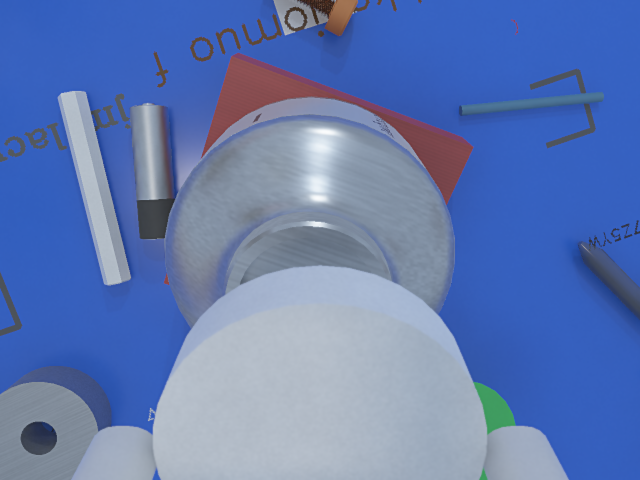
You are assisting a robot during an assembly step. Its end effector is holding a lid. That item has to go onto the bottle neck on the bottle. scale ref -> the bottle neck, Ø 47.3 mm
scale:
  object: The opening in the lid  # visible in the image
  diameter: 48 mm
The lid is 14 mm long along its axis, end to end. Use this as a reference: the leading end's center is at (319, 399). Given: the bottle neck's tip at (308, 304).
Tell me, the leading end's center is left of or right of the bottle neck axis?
right

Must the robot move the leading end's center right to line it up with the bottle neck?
no

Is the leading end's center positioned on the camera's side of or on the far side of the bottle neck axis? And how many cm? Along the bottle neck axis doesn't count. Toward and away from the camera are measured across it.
0.95 cm to the camera's side

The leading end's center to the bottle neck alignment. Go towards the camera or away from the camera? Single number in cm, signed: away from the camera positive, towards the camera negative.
0.95

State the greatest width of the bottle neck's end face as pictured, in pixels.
166

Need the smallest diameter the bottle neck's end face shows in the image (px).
147

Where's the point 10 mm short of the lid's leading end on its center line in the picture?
(319, 436)

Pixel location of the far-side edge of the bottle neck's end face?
(307, 374)

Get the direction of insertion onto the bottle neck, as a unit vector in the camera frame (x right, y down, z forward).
[0.00, -0.36, 0.93]

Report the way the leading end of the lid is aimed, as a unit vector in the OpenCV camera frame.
[0.00, -0.36, 0.93]

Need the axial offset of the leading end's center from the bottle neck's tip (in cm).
5.51

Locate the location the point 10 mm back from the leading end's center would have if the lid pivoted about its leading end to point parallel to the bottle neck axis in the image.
(319, 436)

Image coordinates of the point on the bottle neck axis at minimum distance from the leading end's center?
(302, 441)

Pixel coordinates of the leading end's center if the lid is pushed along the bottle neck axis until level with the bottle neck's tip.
(319, 272)

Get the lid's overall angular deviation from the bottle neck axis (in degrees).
0
